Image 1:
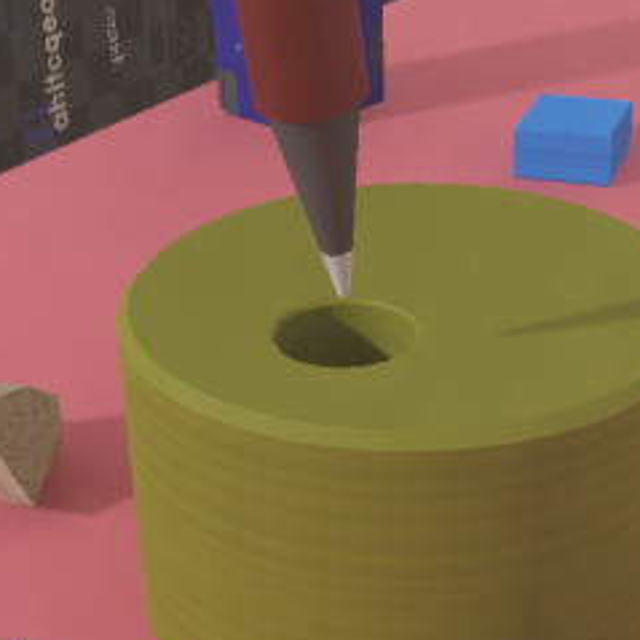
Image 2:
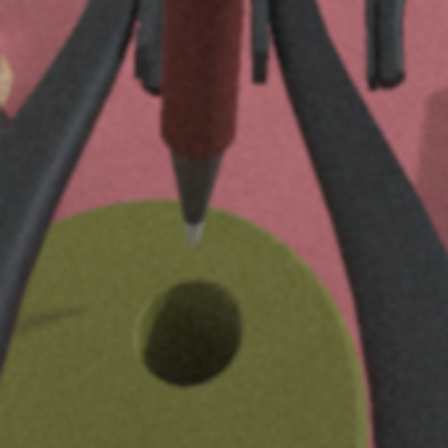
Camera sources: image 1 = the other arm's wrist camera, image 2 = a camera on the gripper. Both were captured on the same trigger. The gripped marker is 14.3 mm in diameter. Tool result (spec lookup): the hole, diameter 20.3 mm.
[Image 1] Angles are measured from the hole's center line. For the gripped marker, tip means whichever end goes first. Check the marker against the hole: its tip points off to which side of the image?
Right

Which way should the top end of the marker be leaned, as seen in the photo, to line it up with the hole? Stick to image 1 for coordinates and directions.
Right

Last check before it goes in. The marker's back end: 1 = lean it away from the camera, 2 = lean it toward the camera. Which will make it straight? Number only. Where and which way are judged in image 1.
1

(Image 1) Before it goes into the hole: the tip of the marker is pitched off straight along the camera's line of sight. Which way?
Away from the lens

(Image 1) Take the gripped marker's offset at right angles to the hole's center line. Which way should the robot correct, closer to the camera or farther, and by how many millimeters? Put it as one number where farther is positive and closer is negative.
+10 mm
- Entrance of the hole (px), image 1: (345, 331)
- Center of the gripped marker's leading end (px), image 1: (344, 294)
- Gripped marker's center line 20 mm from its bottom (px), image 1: (322, 159)
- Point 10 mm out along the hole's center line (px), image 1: (343, 267)
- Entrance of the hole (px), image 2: (189, 329)
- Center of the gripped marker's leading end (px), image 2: (192, 243)
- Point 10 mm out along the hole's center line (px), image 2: (184, 295)
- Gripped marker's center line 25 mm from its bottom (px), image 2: (197, 144)
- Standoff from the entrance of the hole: 11 mm
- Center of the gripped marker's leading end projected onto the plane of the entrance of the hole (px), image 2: (197, 279)
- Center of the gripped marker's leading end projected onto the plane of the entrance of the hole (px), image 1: (346, 365)
